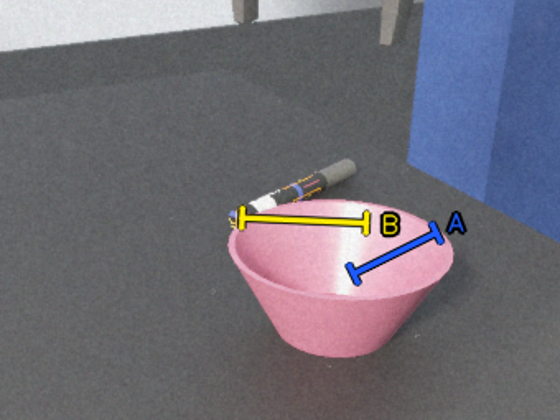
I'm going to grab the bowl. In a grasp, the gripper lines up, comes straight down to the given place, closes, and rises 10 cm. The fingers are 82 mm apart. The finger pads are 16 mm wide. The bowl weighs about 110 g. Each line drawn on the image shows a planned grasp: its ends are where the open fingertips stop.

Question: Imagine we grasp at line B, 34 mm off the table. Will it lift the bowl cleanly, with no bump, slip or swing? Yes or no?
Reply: No
